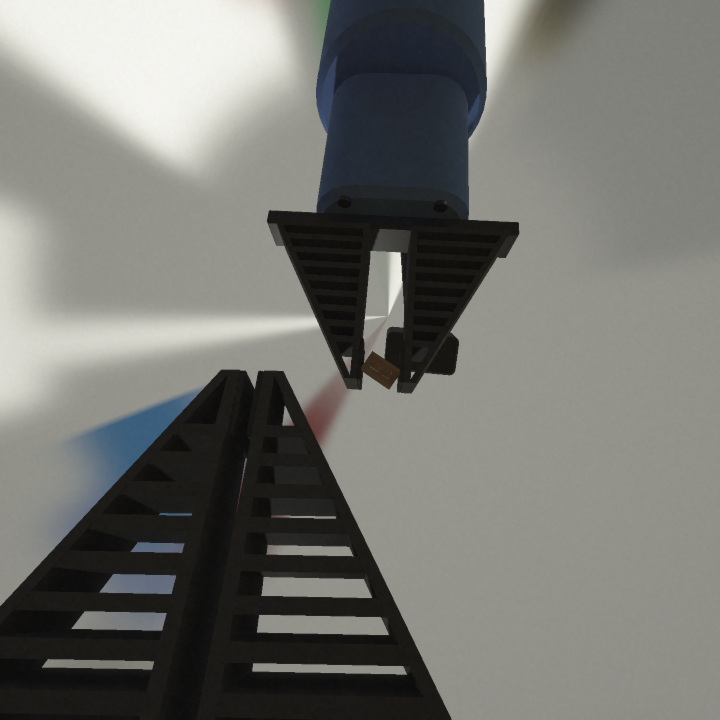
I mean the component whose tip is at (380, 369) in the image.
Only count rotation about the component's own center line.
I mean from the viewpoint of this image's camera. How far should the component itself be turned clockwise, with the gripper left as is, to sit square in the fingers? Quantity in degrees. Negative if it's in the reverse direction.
-30
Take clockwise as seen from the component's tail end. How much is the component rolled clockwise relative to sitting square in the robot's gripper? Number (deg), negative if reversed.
-30
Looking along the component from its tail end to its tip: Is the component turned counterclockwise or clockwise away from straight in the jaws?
Counterclockwise
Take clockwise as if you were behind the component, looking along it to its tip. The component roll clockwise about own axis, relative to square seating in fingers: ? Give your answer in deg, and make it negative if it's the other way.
-30
